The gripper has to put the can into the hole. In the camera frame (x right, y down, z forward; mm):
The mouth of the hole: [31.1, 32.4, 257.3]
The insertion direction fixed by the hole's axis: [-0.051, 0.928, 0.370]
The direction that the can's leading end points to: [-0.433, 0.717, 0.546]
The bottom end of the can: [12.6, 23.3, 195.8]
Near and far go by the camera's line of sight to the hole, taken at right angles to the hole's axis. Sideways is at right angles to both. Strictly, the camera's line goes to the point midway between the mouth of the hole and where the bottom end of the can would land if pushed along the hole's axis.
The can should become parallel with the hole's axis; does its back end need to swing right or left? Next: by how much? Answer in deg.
left, 25 degrees
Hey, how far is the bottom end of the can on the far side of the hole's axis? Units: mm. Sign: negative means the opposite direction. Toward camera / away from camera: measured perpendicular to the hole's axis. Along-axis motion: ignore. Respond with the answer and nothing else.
-56.0
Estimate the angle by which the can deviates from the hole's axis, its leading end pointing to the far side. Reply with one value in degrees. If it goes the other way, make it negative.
12
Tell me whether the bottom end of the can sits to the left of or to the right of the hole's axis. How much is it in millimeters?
left, 12.6 mm
